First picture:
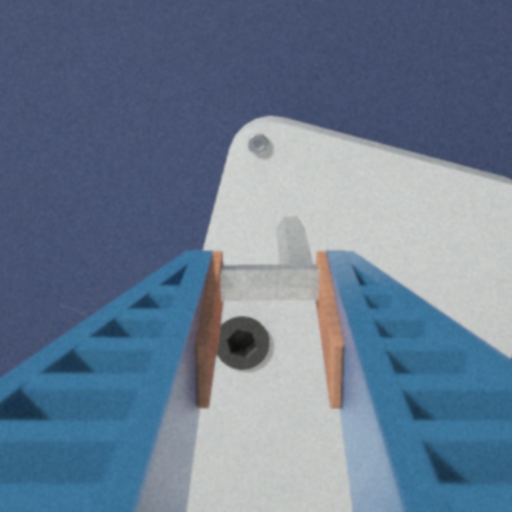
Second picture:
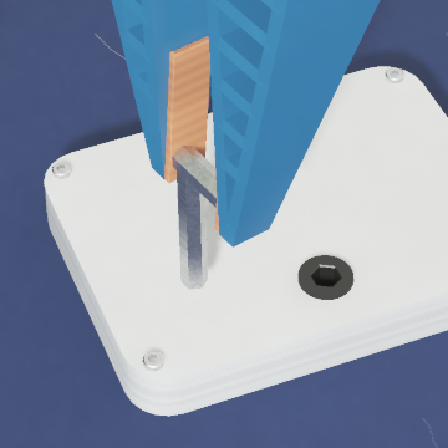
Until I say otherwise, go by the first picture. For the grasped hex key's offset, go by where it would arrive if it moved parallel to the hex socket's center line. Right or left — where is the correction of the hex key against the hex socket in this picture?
Left

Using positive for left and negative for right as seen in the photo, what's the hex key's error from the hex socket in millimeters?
-11.2 mm

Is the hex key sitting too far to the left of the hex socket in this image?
No

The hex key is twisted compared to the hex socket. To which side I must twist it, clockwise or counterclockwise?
Clockwise

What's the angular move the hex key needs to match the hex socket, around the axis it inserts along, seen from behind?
15.2 degrees clockwise

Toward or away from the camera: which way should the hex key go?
Away from the camera
